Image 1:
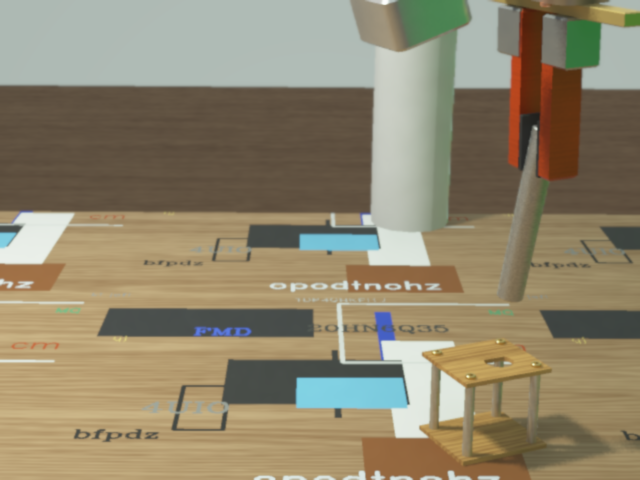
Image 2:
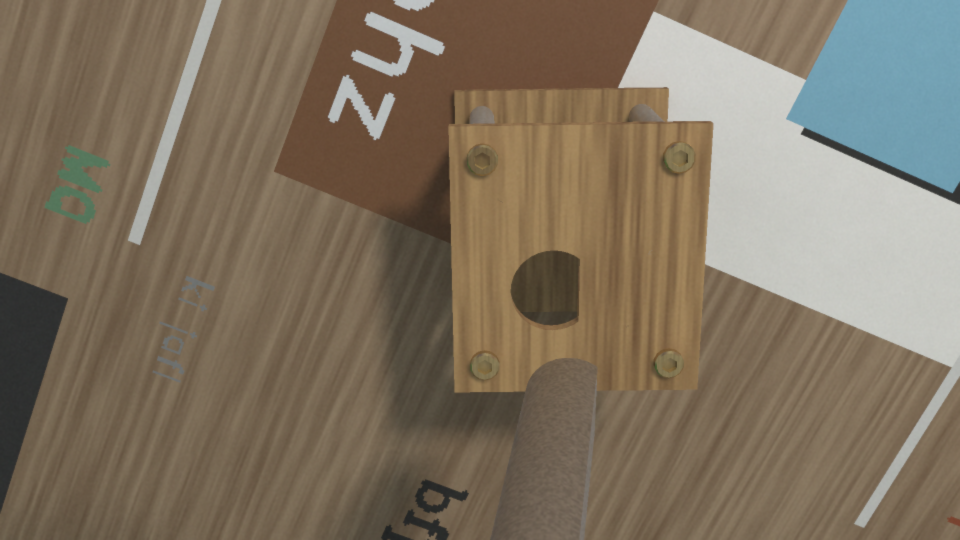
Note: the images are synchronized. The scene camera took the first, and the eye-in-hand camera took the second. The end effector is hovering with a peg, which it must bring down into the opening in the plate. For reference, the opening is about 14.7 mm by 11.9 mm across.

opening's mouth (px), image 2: [552, 290]
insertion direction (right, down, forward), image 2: [0.00, -0.31, 0.95]
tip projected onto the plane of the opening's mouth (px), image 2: [554, 314]
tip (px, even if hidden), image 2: [570, 395]
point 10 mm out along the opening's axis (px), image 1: [500, 342]
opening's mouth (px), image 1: [499, 361]
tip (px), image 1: [509, 297]
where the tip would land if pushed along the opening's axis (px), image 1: [506, 359]
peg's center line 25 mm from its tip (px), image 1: [519, 250]
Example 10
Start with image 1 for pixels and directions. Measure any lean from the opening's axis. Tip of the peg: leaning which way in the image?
Left
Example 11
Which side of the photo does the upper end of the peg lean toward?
The right.
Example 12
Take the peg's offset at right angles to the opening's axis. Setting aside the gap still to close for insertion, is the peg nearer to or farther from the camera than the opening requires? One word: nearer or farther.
farther
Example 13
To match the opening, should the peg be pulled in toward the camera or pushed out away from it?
Pulled in
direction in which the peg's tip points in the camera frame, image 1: [-0.13, 0.91, 0.40]
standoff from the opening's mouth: 32.9 mm
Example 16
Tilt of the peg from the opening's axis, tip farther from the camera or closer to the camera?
farther
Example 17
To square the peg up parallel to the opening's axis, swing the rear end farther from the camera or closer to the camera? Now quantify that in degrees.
6° farther
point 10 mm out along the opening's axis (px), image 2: [557, 311]
